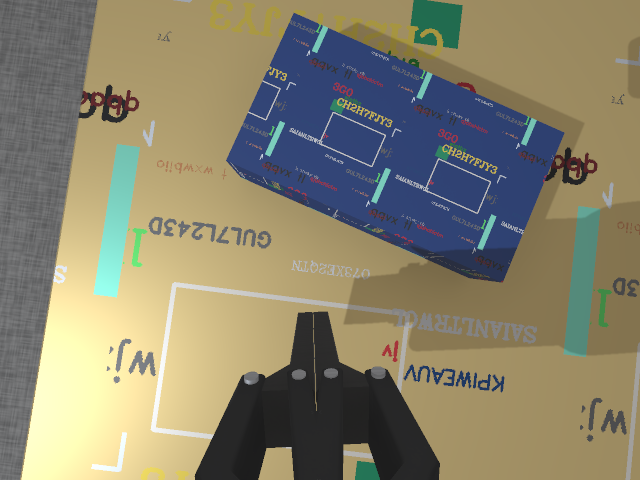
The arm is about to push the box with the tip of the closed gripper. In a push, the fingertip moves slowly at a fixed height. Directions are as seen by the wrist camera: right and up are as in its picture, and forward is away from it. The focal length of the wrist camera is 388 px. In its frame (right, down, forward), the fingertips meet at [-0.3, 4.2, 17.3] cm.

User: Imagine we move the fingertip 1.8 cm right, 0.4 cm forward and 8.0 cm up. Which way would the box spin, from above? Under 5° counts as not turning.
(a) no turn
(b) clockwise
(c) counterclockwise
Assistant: b

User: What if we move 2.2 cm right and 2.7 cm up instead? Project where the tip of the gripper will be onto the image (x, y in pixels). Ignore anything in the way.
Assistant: [363, 273]

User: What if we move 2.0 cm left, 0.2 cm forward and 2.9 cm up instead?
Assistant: [270, 269]
